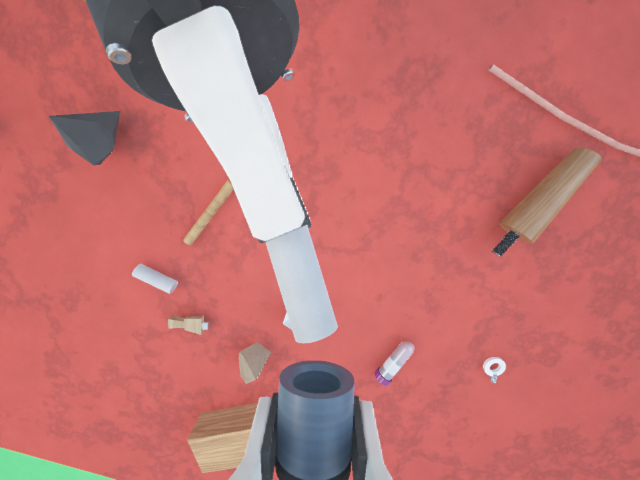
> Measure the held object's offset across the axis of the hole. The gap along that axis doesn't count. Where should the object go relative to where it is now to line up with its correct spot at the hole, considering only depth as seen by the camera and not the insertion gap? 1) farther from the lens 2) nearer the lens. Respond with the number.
2
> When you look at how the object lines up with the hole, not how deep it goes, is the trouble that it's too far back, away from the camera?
Yes
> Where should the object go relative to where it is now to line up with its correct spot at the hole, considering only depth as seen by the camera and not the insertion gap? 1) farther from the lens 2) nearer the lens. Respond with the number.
2
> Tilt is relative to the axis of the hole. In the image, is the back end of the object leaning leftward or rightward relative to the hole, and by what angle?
Leftward, 19°
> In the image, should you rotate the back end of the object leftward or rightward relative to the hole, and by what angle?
Rightward, 19°
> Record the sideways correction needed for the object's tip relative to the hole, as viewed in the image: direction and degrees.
Left, 19°
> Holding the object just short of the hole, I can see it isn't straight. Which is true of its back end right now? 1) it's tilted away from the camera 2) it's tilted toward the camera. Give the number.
2
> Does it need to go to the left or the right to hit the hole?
right
